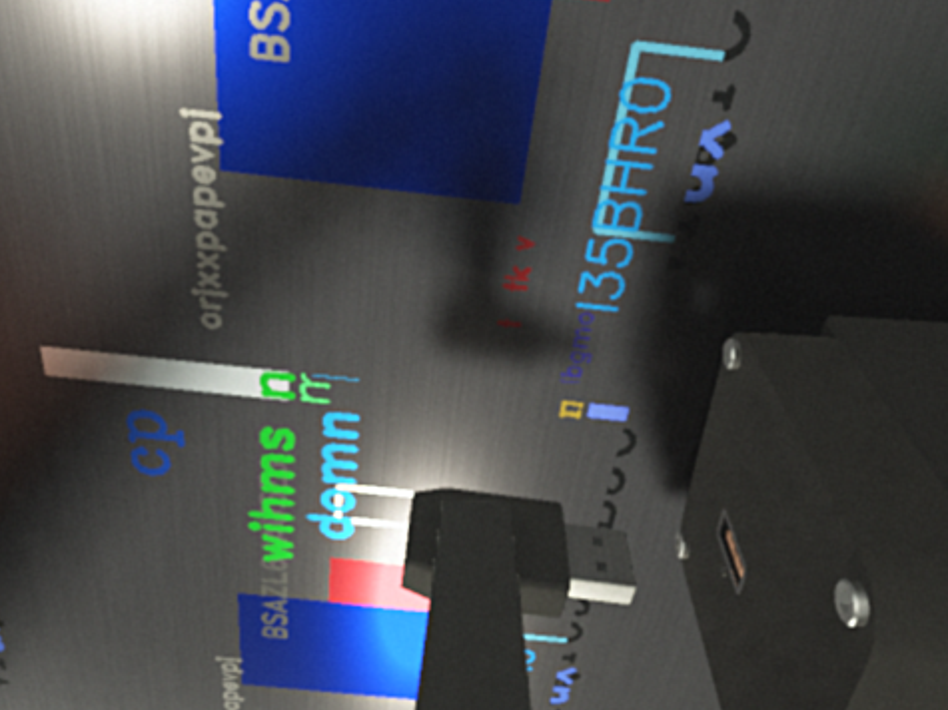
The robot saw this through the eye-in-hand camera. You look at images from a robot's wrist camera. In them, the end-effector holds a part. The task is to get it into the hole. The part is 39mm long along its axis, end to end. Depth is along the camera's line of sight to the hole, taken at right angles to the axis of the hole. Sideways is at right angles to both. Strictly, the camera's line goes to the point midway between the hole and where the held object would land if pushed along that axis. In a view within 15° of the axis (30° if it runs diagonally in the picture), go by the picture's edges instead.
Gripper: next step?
Tilt the part's rear end 4 degrees toward the bottom of the picture and 5 degrees away from the viewer, pivoting on its tip. Move the part 3.7 mm toward the top of the picture and 3.6 mm away from the viewer. Then push it straight in.
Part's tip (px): (627, 566)
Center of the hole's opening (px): (731, 550)
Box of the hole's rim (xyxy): [719, 513, 744, 589]
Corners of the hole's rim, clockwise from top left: (724, 513), (744, 569), (738, 589), (719, 532)
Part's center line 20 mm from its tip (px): (516, 552)
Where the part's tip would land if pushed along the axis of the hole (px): (739, 572)
